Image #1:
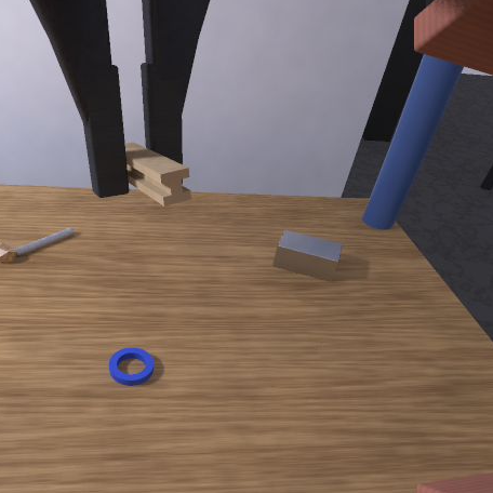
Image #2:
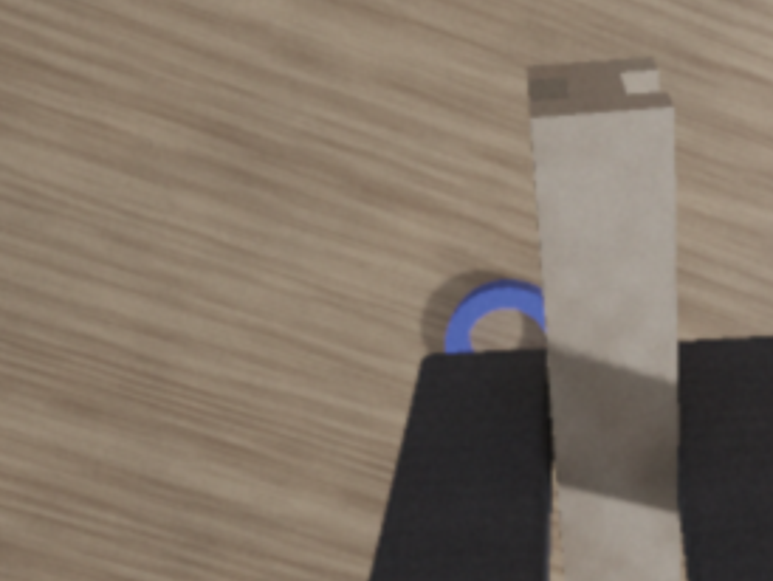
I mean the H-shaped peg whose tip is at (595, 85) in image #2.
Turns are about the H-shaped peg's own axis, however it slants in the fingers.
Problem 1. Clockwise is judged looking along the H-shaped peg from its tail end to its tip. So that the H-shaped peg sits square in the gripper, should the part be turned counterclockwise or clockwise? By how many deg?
counterclockwise, 5°
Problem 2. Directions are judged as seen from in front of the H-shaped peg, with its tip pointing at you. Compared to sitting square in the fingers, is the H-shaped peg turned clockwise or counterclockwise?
counterclockwise
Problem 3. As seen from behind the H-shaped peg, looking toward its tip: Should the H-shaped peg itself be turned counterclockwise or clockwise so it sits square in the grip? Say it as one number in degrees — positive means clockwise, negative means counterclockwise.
-5
